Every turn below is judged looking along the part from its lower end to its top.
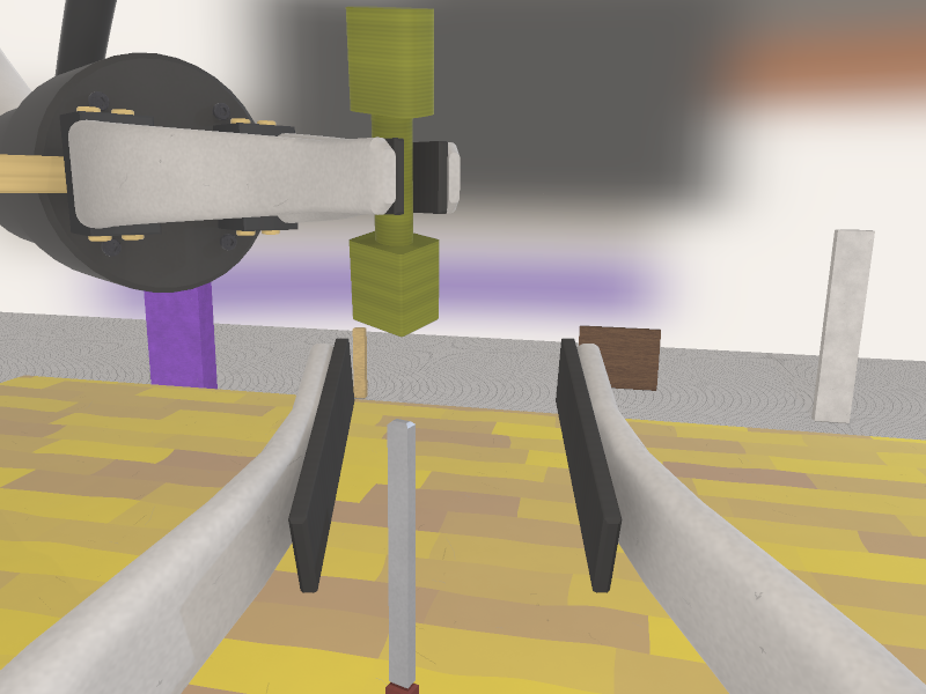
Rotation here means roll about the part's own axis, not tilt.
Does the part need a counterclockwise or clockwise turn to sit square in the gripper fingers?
Counterclockwise
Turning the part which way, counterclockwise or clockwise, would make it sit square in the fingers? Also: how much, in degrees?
Counterclockwise, 11 degrees
